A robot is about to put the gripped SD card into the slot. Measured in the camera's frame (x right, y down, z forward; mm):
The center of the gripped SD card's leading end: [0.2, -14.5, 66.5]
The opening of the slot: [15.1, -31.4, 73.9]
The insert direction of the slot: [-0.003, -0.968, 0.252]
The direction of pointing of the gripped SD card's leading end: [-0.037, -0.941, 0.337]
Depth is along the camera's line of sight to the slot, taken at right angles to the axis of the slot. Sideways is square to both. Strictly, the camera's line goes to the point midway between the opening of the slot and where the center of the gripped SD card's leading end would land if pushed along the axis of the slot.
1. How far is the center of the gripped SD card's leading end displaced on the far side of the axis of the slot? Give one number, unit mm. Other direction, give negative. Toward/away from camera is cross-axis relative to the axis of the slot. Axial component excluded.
-4.7
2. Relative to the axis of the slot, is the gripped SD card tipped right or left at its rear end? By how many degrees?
right, 3 deg
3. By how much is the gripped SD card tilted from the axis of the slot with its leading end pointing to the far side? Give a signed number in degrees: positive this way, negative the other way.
5
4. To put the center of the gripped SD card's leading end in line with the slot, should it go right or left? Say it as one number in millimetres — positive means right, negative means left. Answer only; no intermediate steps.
14.5
